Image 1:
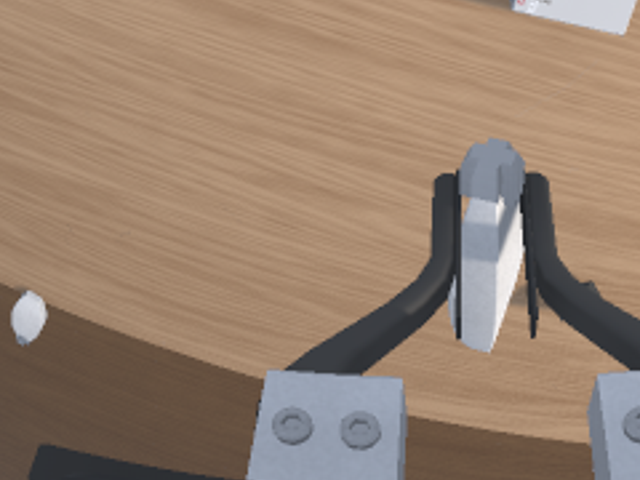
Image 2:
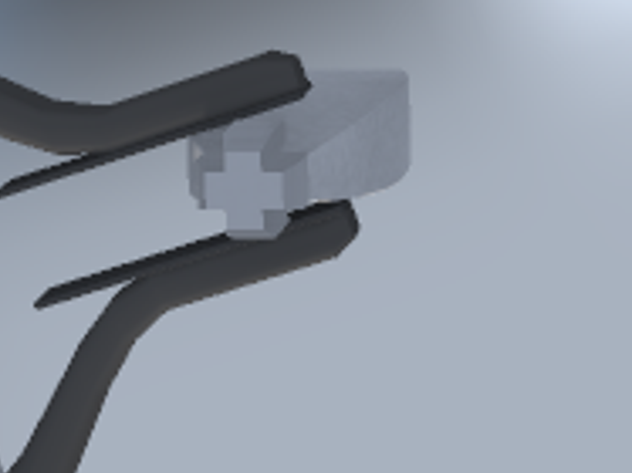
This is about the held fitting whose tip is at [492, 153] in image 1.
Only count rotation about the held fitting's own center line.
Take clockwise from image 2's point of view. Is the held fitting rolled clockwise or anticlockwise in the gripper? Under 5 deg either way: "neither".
clockwise
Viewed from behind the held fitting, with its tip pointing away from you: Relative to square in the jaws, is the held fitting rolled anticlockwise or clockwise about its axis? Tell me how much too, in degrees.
18 deg anticlockwise
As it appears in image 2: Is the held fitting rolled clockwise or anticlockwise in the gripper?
clockwise
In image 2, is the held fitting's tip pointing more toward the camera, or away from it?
toward
